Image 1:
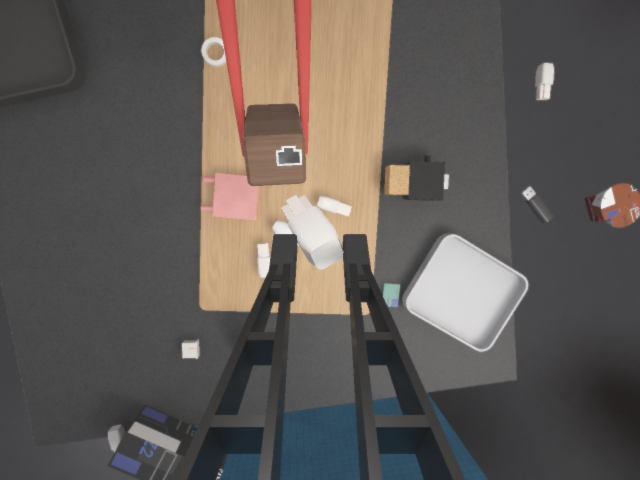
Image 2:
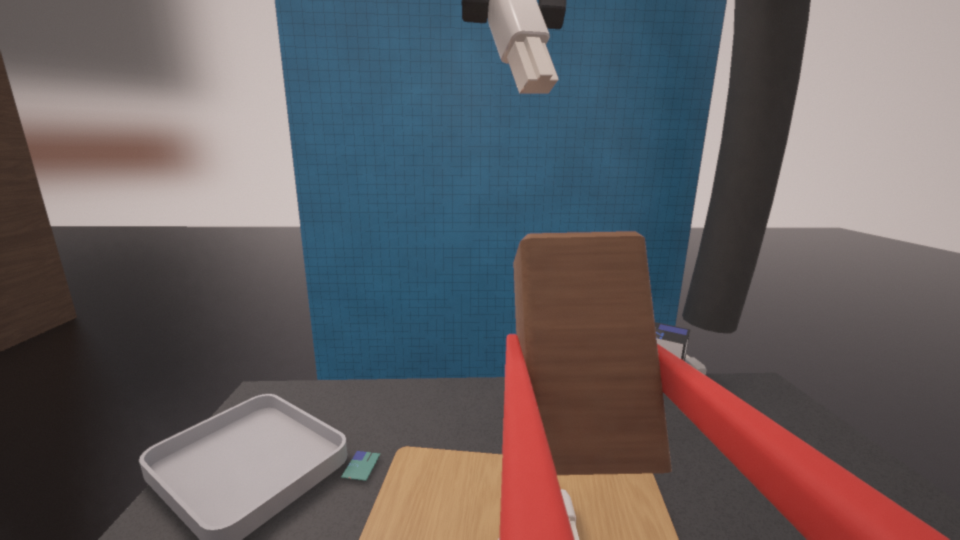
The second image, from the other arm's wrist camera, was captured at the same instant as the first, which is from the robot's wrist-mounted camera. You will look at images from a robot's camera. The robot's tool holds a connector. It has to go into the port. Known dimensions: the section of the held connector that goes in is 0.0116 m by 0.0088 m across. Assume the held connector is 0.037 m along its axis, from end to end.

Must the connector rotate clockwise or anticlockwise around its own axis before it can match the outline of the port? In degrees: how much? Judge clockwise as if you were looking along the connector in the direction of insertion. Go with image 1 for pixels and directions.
clockwise, 21°

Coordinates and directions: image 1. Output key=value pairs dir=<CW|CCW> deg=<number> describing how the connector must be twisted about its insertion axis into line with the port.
dir=CW deg=21

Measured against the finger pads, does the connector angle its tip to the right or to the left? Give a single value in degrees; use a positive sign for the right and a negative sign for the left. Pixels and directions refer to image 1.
-22

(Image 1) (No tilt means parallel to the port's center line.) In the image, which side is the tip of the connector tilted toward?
Left

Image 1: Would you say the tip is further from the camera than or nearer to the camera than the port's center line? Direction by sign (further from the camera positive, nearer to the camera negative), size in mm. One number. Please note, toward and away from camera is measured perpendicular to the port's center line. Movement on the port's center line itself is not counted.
0.0
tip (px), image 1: (295, 206)
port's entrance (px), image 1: (289, 157)
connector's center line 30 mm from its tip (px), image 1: (320, 243)
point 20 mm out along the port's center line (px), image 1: (291, 173)
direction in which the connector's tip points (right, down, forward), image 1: [-0.37, -0.54, 0.76]
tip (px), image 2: (539, 87)
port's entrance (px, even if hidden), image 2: (548, 244)
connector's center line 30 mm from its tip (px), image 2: (512, 13)
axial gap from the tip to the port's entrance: 54.1 mm
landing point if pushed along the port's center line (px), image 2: (548, 244)
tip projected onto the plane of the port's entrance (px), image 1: (289, 157)

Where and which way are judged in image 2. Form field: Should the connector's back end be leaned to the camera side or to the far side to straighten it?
The back end should be leaned 3° to the far side.
